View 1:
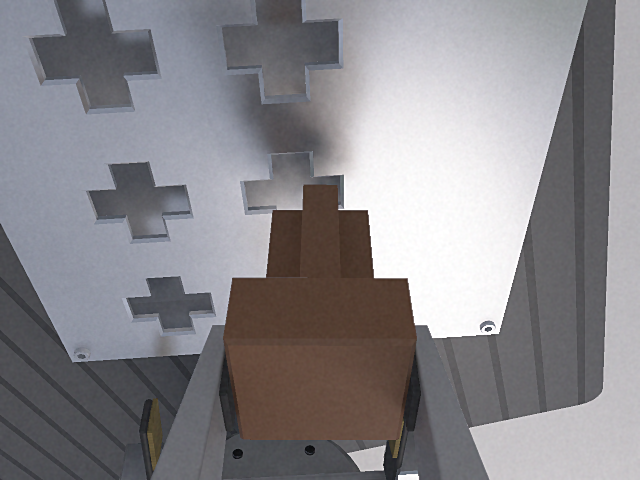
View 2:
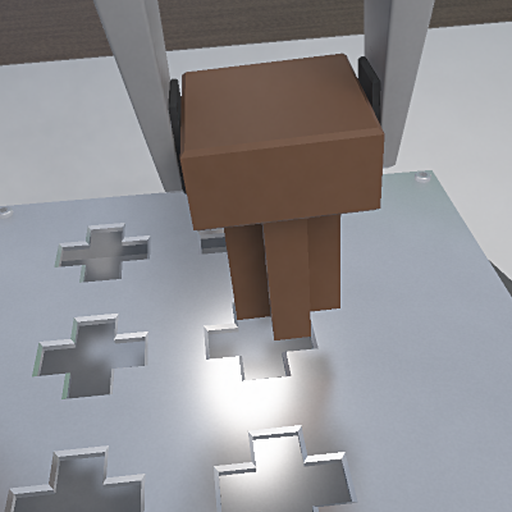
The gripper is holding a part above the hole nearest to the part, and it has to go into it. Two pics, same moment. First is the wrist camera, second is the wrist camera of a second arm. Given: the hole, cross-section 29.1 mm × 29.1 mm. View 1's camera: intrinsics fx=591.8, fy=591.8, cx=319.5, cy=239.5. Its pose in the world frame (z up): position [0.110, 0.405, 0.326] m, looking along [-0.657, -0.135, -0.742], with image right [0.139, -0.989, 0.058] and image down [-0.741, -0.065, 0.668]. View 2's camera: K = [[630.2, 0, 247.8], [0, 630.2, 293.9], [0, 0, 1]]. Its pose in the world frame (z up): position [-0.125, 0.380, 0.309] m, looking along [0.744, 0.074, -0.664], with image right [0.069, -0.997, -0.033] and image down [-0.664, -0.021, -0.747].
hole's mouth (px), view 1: (293, 195)
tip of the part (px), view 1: (320, 219)
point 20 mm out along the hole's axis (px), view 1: (295, 238)
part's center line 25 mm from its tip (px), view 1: (320, 281)
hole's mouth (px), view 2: (259, 337)
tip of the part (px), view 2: (286, 305)
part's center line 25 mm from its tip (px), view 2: (281, 231)
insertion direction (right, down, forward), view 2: [0.03, 0.75, 0.66]
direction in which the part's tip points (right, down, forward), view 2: [0.09, 0.74, 0.67]
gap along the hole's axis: 11.7 mm
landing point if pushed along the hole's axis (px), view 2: (286, 335)
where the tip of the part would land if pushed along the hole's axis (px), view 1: (318, 195)
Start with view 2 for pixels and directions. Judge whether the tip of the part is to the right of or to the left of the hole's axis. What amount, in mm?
right, 7.6 mm
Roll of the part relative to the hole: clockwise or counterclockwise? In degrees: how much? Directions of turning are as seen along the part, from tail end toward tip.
clockwise, 2°
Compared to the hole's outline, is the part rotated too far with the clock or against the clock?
with
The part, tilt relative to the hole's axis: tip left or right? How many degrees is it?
right, 3°
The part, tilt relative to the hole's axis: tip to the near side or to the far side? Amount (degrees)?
far side, 1°
